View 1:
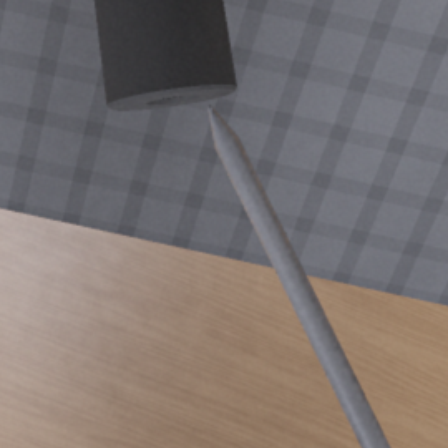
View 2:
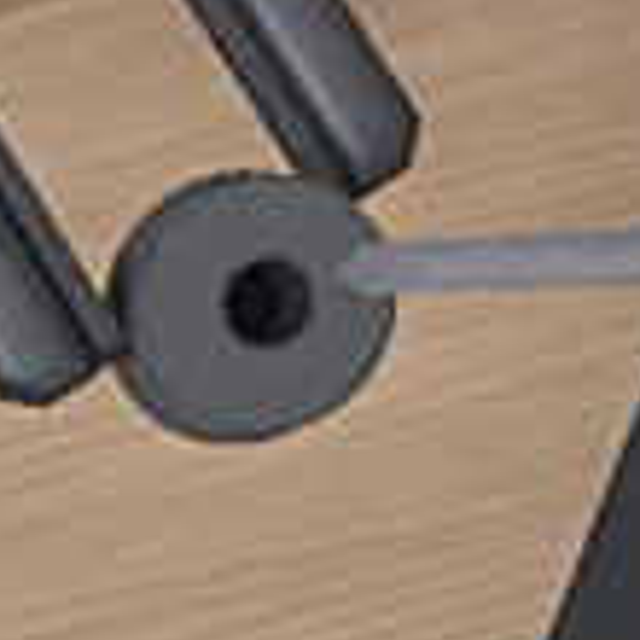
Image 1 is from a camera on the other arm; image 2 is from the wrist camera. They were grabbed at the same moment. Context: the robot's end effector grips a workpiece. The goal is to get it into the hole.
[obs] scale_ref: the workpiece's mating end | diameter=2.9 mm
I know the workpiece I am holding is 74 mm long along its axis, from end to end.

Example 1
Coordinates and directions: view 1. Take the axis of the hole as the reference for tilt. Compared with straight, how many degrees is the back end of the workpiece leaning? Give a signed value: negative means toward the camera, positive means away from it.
+13°
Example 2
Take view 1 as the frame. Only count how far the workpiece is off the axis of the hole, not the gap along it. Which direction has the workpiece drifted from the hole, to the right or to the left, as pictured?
It has drifted to the right.
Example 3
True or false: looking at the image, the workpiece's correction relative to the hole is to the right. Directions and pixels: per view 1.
False
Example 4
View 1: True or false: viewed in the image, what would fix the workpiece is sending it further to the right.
False
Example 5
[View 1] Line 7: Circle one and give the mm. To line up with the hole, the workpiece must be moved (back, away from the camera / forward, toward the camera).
Forward, toward the camera, 0.7 mm
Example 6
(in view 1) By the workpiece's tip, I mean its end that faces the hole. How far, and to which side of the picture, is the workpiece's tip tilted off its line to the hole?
18° to the left
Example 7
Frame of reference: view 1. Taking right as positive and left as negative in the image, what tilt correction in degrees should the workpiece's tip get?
18°
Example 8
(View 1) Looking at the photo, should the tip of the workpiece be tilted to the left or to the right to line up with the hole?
To the right.
